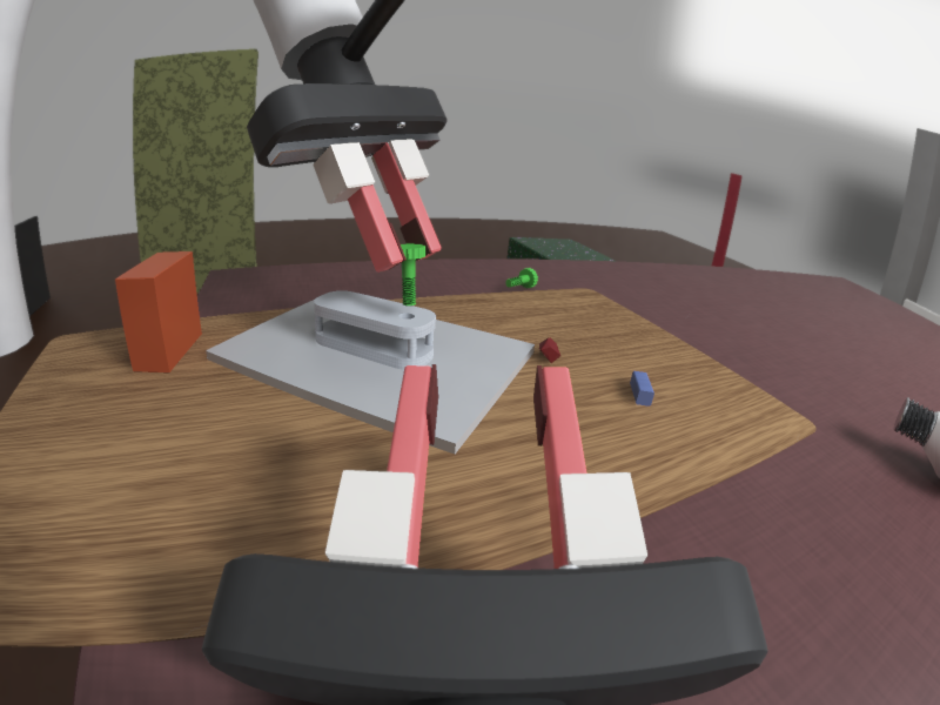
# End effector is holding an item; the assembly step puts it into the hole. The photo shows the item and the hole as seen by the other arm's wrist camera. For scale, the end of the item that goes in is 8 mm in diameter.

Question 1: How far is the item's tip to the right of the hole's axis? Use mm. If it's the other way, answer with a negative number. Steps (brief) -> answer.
Leading end at (409, 304), hole at (406, 316)
Gap along the axis ≈ 7.7 mm
Pushed straight in, it lands at (408, 316)
Its miss has a component of 1.9 px to the right
Scale that way ≈ 1.71 px/mm
Offset = 1.9 / 1.71 = 1.1 mm
=> 1.1
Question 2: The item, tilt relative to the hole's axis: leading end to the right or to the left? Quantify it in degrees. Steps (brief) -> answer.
Leading end at (409, 304)
30 mm back along its center line: (408, 252)
If it were straight, that would be at (411, 253)
The difference has a component of 3.6 px to the left
At about 1.79 px/mm, that's 3.6 / 1.79 = 2.0 mm
Its rear end leans asin(2.0 / 30) = 4° that way, so its leading end points to the right
=> Right, 4°
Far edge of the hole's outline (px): (406, 313)
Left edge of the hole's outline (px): (398, 315)
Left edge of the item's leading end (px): (402, 304)
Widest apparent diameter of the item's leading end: 13 px
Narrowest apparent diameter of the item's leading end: 4 px
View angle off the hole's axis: 68°
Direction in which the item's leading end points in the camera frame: [-0.02, 0.93, 0.37]
